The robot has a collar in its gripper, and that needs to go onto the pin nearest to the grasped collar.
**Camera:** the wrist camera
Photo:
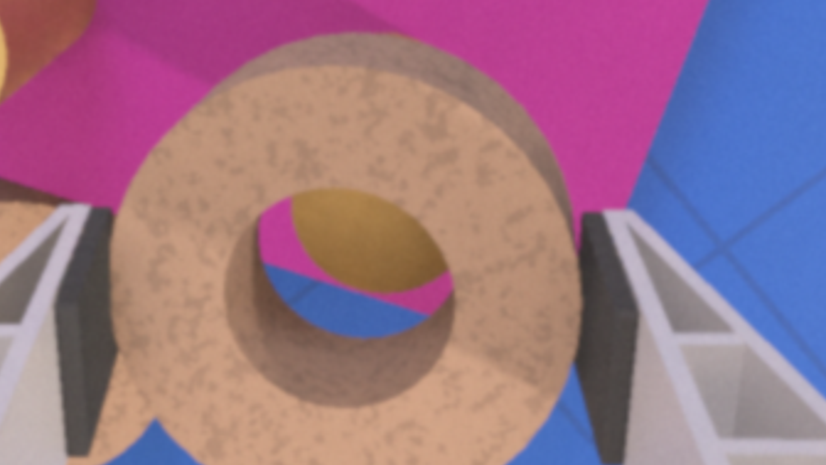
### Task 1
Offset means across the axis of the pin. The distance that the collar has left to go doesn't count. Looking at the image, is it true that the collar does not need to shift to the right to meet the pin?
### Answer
No
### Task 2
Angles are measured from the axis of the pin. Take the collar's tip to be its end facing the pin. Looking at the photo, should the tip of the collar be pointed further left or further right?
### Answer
It should be pointed further left.
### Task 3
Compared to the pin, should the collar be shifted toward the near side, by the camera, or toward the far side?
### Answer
Toward the near side, 2.8 mm.
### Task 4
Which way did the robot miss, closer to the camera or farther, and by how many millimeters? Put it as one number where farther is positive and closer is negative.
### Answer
+2.8 mm
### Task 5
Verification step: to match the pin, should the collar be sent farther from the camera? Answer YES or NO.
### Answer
NO
